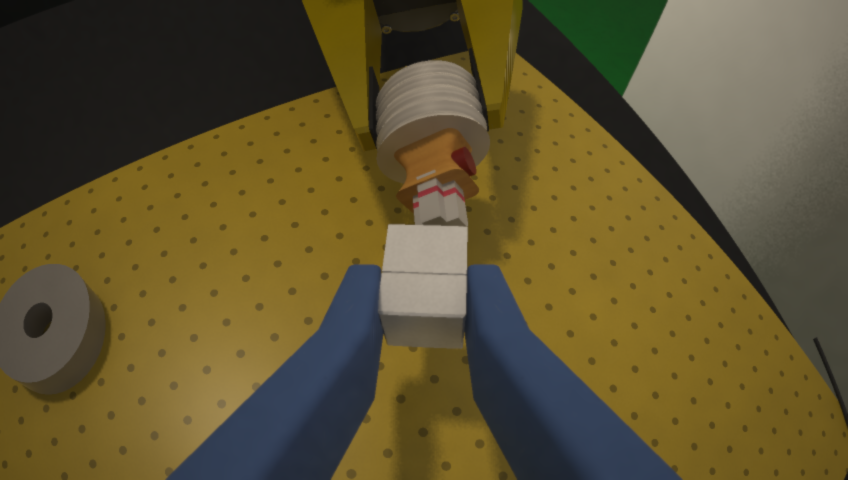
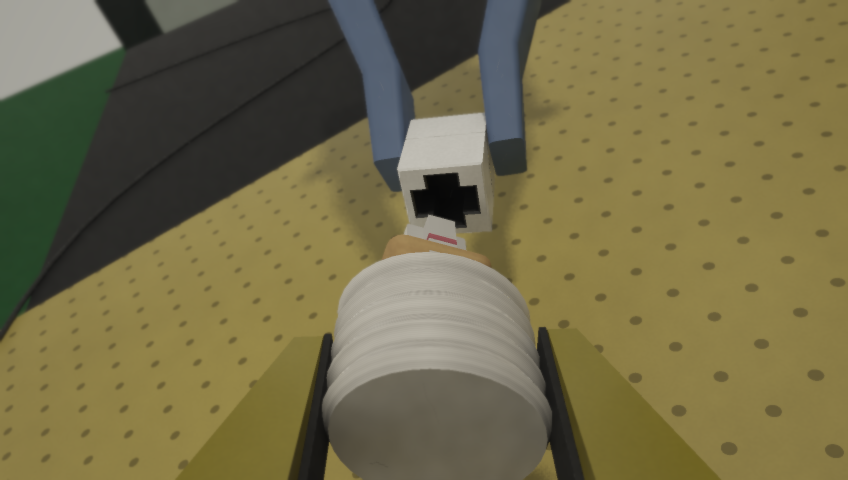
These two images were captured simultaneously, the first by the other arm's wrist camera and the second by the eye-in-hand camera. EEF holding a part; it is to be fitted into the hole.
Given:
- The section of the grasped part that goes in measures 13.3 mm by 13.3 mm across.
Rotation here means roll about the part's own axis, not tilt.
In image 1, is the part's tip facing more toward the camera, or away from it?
toward
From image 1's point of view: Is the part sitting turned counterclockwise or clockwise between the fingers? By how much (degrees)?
20° counterclockwise
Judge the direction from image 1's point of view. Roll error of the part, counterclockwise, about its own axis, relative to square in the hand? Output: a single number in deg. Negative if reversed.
20
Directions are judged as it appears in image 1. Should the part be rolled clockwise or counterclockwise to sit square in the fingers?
clockwise
